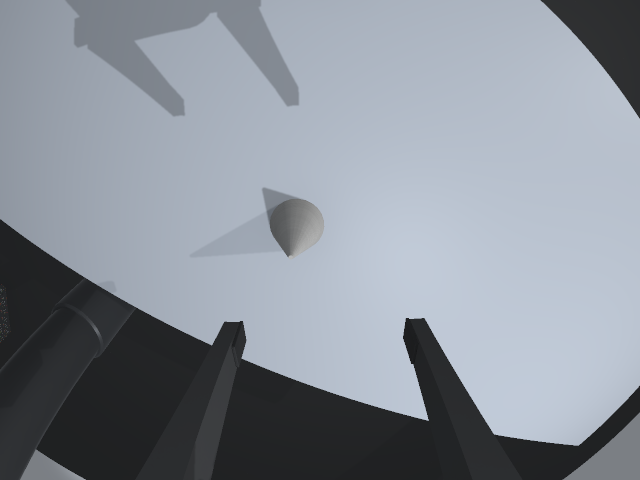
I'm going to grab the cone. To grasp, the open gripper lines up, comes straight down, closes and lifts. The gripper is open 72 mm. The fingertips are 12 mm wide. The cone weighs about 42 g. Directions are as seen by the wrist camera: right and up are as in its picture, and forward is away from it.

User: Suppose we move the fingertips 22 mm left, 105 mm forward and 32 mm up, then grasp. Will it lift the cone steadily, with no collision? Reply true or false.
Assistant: true

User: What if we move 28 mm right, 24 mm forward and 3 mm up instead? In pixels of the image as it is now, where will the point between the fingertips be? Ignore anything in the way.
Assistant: (378, 312)

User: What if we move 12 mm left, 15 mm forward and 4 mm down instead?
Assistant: (300, 330)

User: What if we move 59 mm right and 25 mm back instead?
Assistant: (474, 341)

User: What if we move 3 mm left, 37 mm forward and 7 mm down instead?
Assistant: (317, 325)
